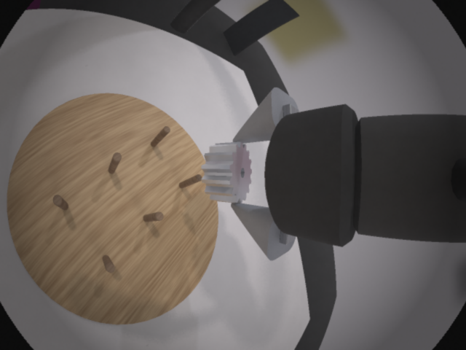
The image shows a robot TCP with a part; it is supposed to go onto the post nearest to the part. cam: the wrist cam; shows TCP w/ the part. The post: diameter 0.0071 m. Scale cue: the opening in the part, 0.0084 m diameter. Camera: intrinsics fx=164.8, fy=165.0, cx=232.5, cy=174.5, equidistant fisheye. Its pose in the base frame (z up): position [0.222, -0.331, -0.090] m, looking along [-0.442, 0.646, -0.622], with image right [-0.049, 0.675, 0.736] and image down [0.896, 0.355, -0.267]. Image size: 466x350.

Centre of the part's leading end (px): (217, 172)
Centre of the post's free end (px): (199, 177)
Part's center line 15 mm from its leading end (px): (233, 172)
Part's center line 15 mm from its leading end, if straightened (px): (230, 167)
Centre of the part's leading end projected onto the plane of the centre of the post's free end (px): (201, 179)
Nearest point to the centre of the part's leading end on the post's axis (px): (215, 170)
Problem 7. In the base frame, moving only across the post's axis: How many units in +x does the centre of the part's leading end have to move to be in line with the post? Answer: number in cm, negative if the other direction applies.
-0.07
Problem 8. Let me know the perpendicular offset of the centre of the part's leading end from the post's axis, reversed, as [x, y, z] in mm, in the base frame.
[-0.7, -2.3, 0.0]
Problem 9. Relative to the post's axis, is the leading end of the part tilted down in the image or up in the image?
Up
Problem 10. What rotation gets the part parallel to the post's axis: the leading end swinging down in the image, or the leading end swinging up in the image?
Down
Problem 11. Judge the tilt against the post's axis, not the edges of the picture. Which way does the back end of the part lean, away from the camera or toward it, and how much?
Away from the camera, 11 degrees.
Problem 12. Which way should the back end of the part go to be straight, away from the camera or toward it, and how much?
Toward the camera, 11 degrees.
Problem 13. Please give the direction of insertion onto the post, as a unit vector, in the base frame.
[0.00, 0.00, -1.00]
